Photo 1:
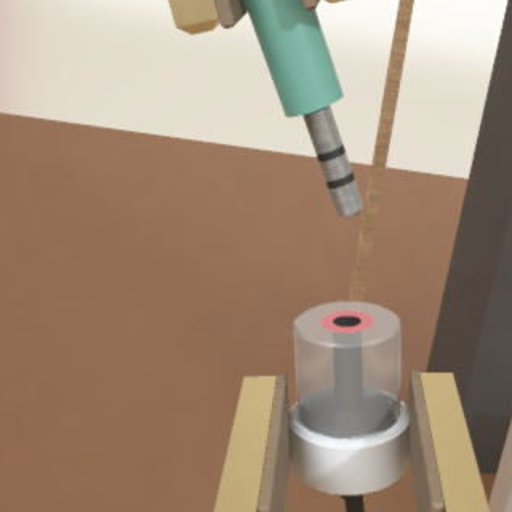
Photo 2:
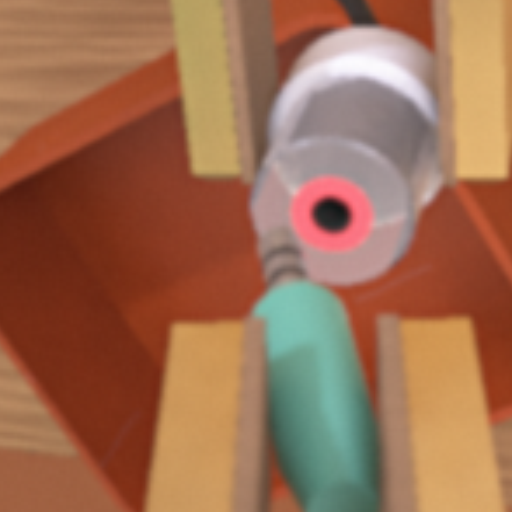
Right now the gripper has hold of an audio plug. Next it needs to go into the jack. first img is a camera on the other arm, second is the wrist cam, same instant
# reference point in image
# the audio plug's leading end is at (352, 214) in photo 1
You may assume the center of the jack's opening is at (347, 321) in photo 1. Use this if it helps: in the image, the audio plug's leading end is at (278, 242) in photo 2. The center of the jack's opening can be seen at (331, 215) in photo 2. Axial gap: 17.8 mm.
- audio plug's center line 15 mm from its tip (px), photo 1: (311, 97)
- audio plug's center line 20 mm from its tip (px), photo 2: (308, 365)
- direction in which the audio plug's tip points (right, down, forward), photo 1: [0.32, 0.84, 0.44]
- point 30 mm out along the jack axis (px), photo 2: (266, 389)
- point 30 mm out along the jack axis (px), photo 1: (342, 104)

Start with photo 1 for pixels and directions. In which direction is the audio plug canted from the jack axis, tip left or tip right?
right

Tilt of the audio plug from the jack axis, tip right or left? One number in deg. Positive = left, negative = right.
-18
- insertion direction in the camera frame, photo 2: [0.17, -0.50, 0.85]
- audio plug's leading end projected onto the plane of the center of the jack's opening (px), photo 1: (354, 341)
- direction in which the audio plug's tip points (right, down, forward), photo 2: [-0.14, -0.48, 0.86]

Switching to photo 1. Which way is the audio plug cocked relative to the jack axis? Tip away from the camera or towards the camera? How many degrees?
0°

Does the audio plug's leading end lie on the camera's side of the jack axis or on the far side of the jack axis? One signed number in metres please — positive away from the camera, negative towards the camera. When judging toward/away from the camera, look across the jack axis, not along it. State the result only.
-0.0065
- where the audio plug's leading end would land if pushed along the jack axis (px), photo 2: (317, 150)
